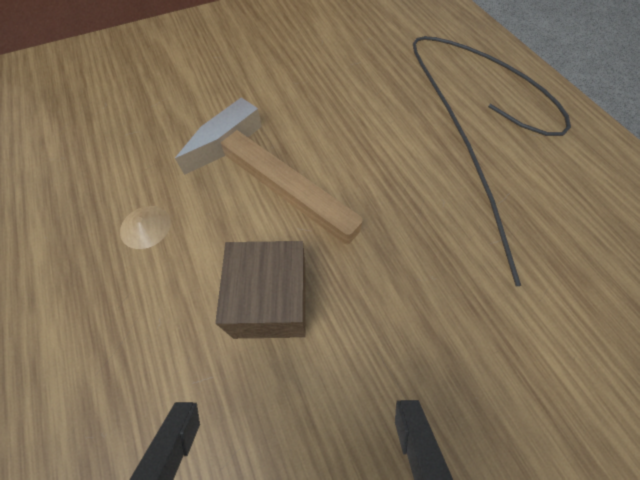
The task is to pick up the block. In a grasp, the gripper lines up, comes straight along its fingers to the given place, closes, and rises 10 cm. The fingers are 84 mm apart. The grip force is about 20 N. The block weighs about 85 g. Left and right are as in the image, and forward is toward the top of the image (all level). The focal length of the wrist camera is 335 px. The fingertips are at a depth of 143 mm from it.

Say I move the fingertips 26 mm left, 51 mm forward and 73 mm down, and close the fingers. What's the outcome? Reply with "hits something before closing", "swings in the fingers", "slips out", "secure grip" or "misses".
secure grip
